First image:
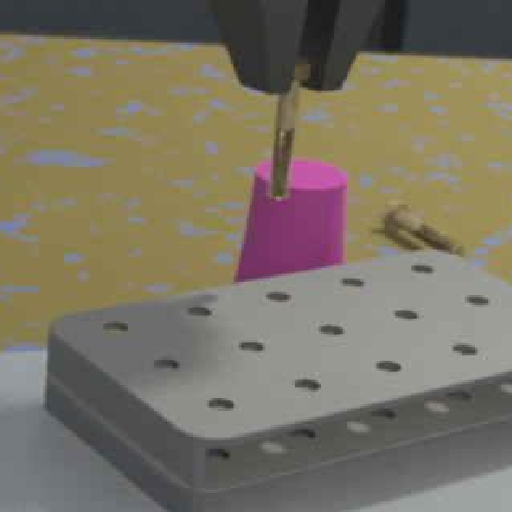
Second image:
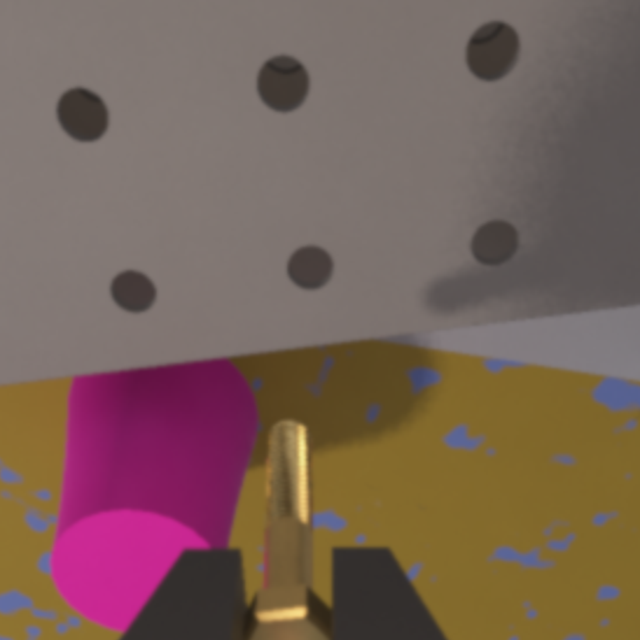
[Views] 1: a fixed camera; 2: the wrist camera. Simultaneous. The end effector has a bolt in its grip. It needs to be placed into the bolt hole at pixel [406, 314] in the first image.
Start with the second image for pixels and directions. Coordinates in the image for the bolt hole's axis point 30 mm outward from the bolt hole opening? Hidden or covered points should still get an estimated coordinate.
x=42, y=219

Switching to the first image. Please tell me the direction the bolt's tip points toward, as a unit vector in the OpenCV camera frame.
[-0.12, 0.92, 0.38]

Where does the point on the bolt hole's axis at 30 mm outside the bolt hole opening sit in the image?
x=419, y=215

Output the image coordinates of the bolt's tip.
x=277, y=196

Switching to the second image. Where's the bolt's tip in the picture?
x=290, y=437

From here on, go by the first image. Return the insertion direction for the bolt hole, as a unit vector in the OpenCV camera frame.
[-0.10, 0.93, 0.34]

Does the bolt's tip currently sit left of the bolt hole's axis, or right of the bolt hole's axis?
left

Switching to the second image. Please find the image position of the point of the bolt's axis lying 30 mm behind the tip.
x=288, y=581

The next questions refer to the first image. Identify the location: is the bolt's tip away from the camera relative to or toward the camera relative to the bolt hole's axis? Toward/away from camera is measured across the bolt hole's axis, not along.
away

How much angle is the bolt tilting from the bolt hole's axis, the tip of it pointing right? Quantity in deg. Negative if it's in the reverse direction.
-1

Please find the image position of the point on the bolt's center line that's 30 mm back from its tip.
x=288, y=96

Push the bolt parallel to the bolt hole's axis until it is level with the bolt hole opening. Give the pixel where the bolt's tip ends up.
x=268, y=280

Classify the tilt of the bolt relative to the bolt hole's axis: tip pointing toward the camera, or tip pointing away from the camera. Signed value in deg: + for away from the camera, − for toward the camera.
+2

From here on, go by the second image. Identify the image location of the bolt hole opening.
x=82, y=115

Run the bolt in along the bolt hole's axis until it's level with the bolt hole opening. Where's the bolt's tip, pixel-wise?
x=292, y=337

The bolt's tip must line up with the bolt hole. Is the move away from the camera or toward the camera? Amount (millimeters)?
toward, 25 mm
